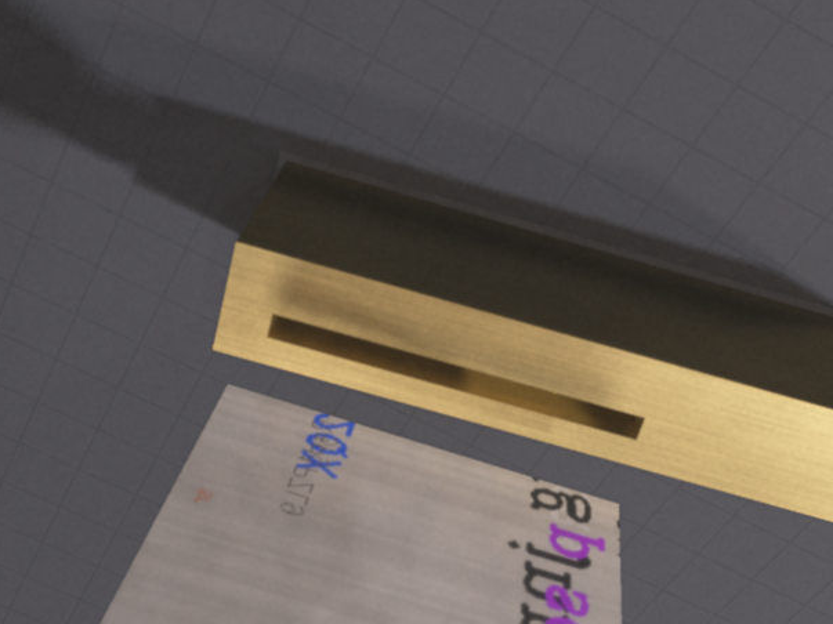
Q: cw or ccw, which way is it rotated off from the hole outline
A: cw
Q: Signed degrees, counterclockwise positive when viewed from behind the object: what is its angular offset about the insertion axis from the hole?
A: -2
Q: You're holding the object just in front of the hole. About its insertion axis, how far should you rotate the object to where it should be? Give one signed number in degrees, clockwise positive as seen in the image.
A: -2°
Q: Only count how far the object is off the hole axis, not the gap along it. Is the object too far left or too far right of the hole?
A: left
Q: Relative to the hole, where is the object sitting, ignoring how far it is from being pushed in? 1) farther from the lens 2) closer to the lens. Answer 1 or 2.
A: 1
